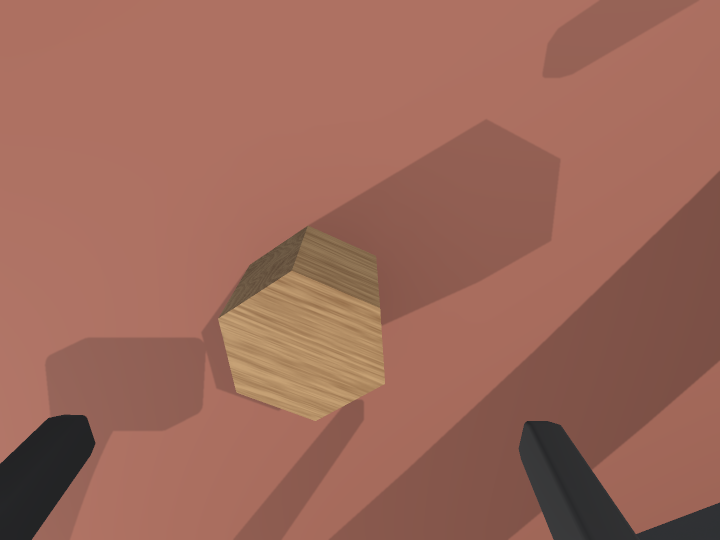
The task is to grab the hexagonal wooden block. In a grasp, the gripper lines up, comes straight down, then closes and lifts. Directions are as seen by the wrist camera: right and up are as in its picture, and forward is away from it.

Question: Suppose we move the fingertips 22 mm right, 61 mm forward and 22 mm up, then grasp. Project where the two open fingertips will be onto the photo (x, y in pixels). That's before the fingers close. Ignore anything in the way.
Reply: (267, 298) and (517, 301)

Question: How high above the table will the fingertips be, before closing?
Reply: 6 mm

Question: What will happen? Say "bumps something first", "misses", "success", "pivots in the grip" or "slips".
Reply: bumps something first

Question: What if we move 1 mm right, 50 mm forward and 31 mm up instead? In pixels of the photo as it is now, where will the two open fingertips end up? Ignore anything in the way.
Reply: (193, 272) and (463, 276)
